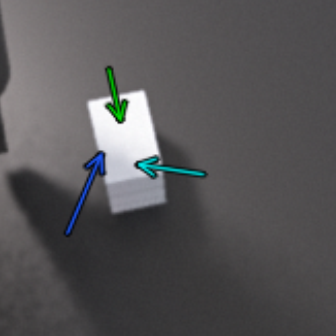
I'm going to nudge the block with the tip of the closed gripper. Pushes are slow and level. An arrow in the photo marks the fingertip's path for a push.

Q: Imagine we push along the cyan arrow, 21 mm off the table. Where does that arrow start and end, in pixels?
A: From [203, 174] to [138, 164]

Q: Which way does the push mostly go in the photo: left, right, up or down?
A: left

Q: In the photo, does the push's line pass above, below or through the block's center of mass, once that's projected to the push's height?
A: Below it

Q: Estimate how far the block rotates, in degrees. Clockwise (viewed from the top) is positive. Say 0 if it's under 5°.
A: 21
